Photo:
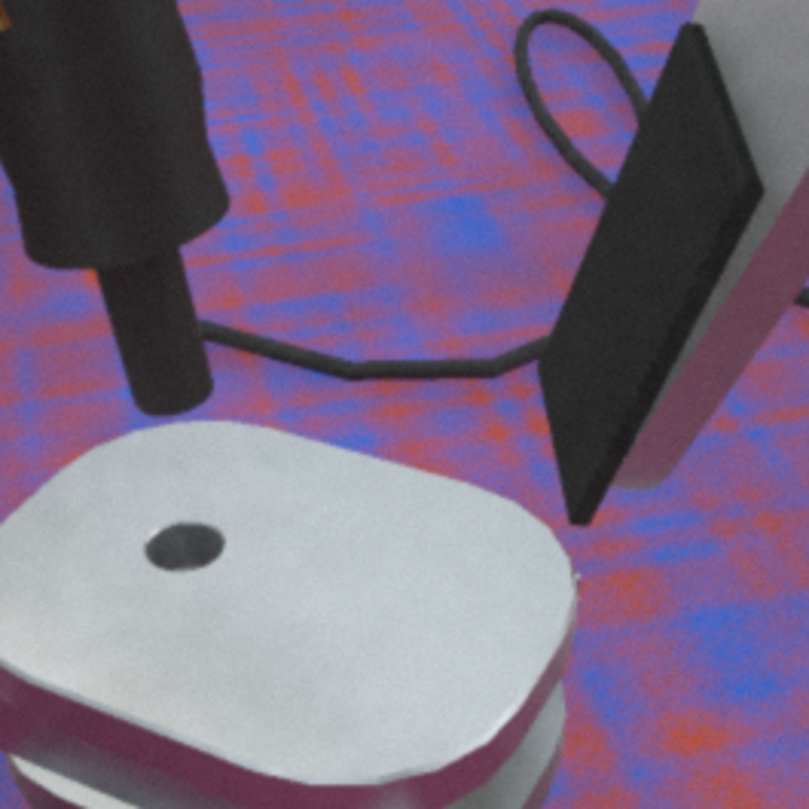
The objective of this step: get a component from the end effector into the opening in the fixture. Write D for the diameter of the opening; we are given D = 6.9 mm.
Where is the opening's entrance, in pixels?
(184, 545)
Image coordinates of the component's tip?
(174, 396)
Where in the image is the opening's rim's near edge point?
(187, 569)
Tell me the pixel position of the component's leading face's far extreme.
(172, 378)
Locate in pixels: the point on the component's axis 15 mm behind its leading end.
(125, 216)
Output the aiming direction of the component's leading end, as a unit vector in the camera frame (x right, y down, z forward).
[0.19, 0.75, 0.63]
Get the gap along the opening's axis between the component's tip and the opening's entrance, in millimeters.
15.8
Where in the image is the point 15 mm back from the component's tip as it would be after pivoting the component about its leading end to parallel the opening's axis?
(149, 220)
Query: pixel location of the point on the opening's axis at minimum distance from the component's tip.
(161, 391)
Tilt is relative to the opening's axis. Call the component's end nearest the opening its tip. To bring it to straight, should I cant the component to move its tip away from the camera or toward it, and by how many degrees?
Tip away from the camera, 6°
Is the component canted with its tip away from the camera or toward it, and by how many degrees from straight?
Tip toward the camera, 6°
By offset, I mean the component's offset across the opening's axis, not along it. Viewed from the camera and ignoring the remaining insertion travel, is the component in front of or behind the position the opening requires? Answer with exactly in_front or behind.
in_front
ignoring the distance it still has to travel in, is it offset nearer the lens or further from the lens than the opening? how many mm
nearer the lens, 0.9 mm
